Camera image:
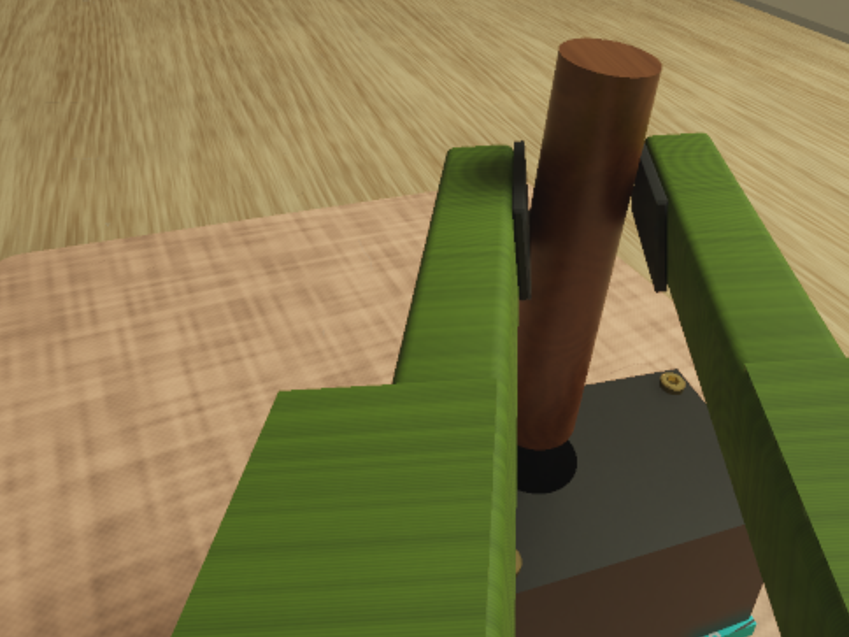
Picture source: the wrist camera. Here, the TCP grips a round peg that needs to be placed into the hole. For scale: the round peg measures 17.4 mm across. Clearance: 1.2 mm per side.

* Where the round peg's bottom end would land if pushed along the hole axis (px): [526, 453]
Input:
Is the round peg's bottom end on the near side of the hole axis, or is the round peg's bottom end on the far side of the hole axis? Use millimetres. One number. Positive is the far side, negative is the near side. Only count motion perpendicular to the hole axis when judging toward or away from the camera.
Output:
0.1
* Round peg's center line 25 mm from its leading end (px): [554, 323]
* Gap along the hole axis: 10.6 mm
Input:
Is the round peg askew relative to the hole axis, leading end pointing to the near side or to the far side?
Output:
Far side
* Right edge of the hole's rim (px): [577, 466]
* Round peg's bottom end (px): [534, 415]
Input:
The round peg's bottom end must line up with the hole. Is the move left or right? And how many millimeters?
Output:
Right, 1.2 mm
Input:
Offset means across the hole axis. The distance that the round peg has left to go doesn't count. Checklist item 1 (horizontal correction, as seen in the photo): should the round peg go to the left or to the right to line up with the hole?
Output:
Right
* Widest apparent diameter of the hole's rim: 92 px
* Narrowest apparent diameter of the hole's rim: 71 px
